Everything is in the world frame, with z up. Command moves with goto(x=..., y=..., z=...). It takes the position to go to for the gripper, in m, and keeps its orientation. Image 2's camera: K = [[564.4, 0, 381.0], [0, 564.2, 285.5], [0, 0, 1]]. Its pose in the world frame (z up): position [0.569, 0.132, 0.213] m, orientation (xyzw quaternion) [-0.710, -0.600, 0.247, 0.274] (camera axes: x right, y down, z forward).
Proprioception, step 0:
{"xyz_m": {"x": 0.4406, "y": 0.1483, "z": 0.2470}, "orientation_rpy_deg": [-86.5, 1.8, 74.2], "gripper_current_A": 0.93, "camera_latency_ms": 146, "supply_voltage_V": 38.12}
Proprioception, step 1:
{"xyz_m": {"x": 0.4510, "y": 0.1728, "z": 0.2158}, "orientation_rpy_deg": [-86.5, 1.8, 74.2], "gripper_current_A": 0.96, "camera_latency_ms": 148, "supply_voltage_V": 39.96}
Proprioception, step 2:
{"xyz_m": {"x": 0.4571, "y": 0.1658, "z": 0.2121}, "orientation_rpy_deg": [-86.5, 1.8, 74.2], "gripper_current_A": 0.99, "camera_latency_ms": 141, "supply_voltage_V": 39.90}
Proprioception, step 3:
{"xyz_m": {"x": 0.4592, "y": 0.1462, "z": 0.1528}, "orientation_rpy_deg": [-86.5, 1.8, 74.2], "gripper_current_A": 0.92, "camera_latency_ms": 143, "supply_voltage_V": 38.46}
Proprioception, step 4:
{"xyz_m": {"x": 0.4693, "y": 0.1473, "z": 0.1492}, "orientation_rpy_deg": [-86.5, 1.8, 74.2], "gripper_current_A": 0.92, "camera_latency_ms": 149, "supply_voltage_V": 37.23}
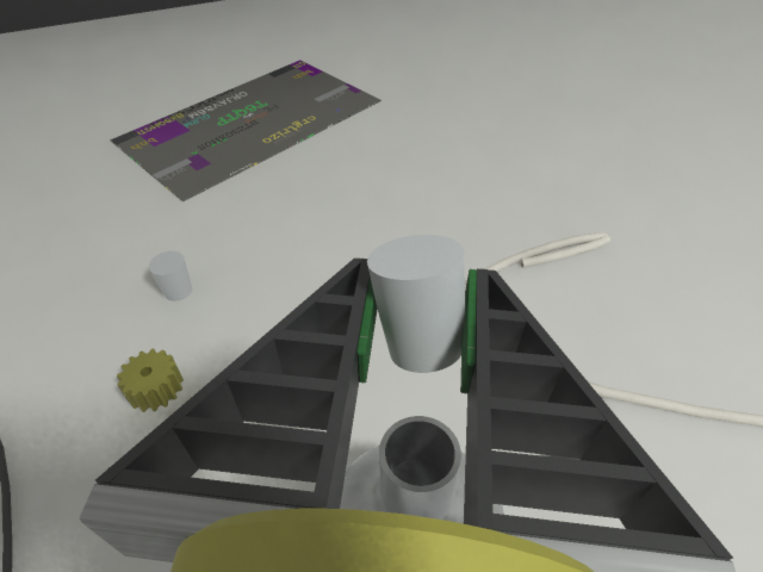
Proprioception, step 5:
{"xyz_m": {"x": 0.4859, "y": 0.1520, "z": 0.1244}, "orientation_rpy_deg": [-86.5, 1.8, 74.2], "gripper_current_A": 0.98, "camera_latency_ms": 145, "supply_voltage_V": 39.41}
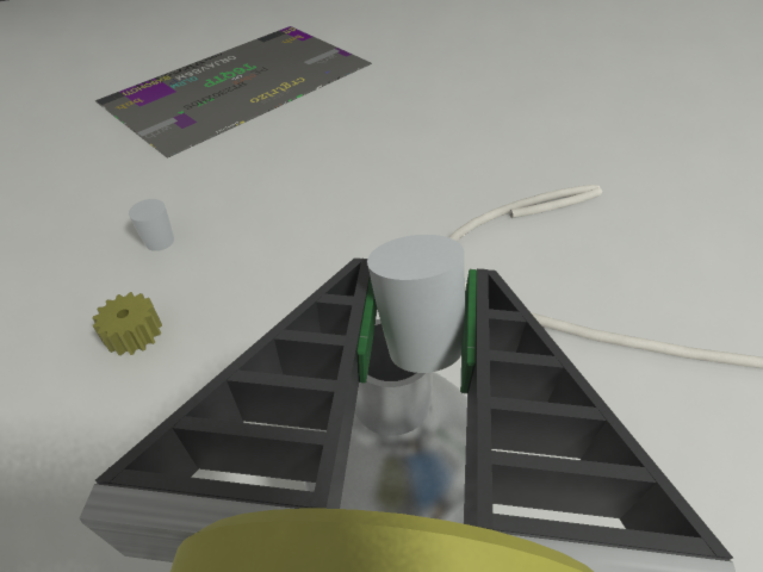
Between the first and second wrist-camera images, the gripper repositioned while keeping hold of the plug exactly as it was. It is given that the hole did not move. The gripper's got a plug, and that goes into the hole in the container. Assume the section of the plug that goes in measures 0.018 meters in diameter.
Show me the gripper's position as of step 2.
{"x": 0.4571, "y": 0.1658, "z": 0.2121}
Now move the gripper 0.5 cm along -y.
goto(x=0.4859, y=0.1470, z=0.1244)
